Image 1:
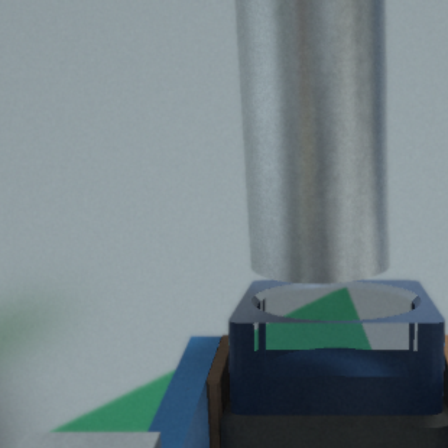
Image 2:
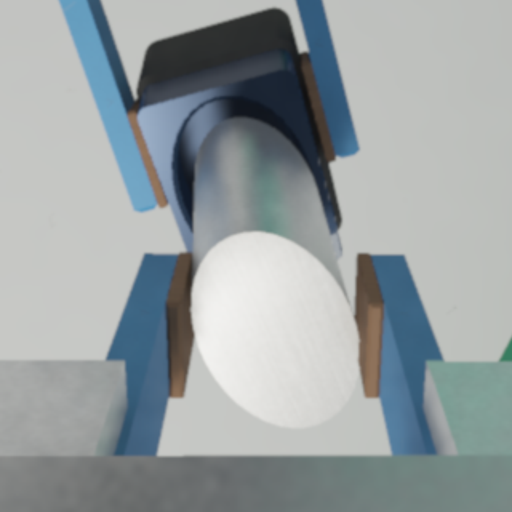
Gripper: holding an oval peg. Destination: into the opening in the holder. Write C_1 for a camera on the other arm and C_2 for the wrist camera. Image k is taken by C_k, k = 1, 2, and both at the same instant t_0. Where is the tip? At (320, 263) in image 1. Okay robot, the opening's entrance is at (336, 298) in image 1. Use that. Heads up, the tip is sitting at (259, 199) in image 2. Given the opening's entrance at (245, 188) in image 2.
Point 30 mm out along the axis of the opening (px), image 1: (336, 110)
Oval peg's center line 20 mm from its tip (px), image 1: (315, 138)
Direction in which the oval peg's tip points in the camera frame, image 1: [0.04, 0.96, 0.27]
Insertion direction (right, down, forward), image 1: [0.00, 0.98, 0.22]
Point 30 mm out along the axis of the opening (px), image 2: (248, 259)
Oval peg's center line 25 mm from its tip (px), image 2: (266, 252)
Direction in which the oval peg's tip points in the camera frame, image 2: [-0.09, -0.46, 0.88]
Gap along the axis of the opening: 0.0057 m
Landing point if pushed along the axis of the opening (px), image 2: (258, 187)
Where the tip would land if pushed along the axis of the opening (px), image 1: (320, 297)

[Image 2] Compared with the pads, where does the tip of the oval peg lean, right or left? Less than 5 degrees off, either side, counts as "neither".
neither

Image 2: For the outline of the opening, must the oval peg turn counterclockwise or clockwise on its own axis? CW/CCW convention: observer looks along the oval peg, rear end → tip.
Clockwise

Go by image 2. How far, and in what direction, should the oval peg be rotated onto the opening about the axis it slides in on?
6.0 degrees clockwise

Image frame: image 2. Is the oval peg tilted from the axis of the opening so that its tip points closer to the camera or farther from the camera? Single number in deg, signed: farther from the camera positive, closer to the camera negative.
3.3

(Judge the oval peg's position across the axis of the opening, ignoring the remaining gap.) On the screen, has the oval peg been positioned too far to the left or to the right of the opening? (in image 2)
It has been positioned too far to the right.

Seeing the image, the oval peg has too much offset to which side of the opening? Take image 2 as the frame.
The right

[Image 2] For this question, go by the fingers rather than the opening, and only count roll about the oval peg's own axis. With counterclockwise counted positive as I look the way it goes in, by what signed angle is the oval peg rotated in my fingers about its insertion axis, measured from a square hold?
22.1°

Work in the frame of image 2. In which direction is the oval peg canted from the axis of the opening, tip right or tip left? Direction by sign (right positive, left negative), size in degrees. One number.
-1.3
